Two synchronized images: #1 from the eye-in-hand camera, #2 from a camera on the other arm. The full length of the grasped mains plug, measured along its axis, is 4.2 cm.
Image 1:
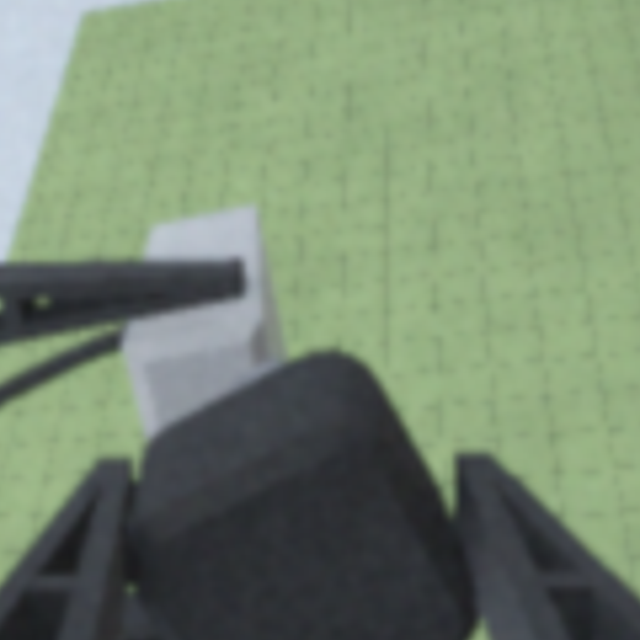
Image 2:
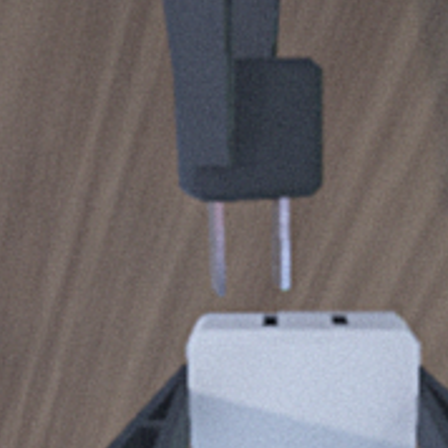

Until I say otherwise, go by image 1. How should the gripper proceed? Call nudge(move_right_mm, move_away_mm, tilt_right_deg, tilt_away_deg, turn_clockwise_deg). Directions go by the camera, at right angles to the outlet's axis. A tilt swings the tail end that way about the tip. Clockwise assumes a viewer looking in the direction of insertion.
nudge(-6.0, 11.7, 0, 0, 17)

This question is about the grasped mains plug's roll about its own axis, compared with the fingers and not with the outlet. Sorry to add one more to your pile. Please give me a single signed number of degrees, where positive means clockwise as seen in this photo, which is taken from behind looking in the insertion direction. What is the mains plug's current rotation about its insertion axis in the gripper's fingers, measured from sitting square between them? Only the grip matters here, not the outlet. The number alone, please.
-28

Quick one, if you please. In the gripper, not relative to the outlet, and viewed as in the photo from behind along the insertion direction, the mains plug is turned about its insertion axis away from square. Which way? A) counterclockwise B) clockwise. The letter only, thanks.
A
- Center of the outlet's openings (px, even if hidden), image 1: [236, 501]
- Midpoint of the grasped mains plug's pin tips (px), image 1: [286, 418]
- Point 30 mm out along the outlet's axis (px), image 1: [235, 631]
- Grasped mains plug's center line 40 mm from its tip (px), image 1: [300, 588]
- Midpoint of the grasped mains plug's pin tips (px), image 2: [249, 290]
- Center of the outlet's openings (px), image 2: [304, 320]
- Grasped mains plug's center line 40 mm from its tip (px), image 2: [244, 75]
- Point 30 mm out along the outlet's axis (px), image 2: [304, 153]
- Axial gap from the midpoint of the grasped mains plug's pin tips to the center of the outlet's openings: 4 mm
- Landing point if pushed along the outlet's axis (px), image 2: [250, 310]
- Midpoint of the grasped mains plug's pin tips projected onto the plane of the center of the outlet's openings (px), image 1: [285, 406]
